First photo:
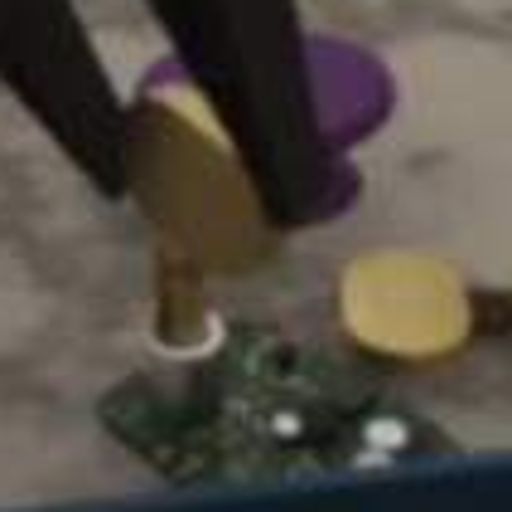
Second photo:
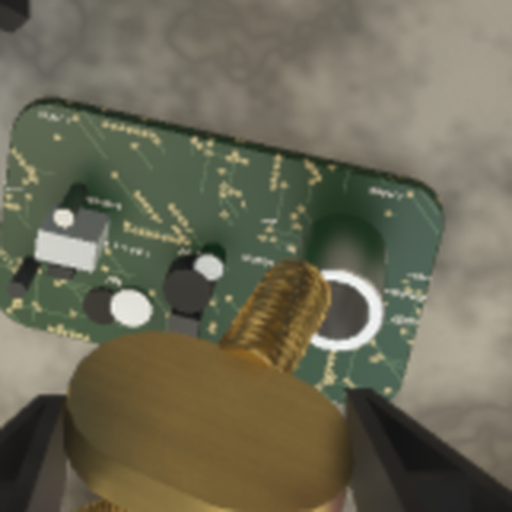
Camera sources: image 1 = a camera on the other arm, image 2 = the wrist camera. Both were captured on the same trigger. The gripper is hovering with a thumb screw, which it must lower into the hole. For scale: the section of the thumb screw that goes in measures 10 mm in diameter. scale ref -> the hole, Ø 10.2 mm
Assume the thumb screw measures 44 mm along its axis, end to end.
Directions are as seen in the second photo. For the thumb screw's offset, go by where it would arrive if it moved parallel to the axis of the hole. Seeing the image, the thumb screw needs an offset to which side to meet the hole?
The right

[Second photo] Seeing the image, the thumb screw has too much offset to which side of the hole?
The left

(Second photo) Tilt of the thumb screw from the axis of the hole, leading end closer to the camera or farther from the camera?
Closer

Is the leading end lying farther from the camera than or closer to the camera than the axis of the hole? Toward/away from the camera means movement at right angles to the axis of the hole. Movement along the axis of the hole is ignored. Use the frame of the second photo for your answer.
Closer

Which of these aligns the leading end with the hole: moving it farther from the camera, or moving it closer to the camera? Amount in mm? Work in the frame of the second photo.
7 mm farther

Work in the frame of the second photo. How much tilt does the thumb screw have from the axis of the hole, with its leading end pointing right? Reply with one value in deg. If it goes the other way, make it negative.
13
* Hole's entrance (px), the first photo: (184, 332)
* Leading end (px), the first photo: (175, 332)
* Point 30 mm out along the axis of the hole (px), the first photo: (173, 186)
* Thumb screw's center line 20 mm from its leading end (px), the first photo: (190, 242)
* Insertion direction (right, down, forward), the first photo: [0.08, 0.88, 0.47]
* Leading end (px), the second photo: (298, 289)
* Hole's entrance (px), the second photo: (335, 310)
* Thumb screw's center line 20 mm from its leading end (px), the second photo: (246, 374)
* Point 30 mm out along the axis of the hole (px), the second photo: (316, 451)
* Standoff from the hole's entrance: 7 mm
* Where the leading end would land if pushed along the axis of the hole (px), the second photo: (303, 263)
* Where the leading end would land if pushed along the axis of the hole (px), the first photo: (178, 364)
